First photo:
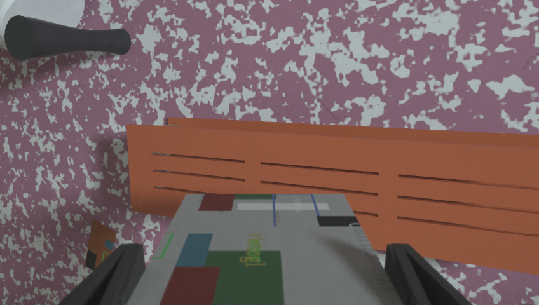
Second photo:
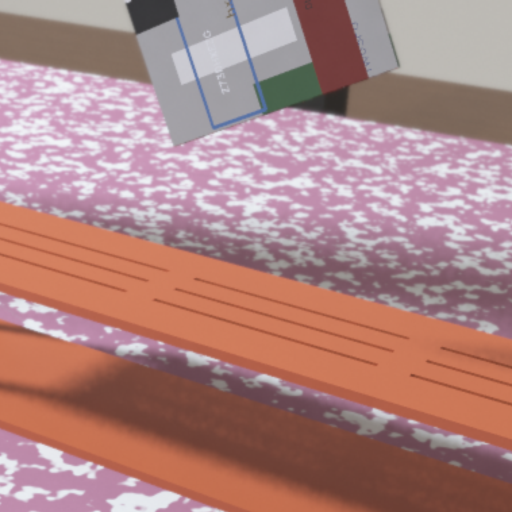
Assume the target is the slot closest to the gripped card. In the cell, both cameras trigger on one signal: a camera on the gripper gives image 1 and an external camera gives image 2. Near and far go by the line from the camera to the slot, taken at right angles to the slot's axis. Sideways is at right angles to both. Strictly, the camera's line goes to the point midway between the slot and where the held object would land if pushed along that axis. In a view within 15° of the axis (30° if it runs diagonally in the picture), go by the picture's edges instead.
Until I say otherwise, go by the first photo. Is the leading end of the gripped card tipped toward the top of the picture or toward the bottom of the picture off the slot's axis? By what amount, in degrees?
14 degrees up
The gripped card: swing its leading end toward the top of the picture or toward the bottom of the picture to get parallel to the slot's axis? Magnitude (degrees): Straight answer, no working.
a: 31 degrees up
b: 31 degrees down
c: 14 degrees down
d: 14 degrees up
c
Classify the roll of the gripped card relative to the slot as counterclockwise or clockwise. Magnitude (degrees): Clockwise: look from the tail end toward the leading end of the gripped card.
1 degree clockwise
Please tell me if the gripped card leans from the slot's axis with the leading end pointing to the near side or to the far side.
far side
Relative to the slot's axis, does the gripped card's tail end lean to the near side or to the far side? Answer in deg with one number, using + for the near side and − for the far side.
23
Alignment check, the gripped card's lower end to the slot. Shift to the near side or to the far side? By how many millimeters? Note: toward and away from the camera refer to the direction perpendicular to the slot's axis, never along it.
0.1 mm to the far side
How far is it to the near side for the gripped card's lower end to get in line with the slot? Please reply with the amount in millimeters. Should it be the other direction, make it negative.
-0.1
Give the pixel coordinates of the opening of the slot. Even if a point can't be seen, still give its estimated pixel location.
[315, 168]
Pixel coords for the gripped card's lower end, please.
[264, 195]
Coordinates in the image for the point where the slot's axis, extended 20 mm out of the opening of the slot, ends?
[296, 178]
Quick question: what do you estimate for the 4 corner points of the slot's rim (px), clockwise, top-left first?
[260, 162], [376, 172], [376, 175], [260, 164]
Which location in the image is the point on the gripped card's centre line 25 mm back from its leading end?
[264, 218]
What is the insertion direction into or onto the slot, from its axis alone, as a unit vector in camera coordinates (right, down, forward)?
[0.46, -0.16, 0.88]
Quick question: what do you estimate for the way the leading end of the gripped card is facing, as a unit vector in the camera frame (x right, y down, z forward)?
[0.00, -0.19, 0.98]
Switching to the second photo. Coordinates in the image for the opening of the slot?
[260, 330]
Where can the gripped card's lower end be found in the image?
[280, 109]
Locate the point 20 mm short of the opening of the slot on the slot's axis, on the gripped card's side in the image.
[268, 241]
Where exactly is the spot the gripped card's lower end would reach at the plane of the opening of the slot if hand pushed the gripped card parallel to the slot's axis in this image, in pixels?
[260, 330]
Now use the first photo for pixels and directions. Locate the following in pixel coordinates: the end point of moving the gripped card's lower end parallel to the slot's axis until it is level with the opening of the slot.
[315, 168]
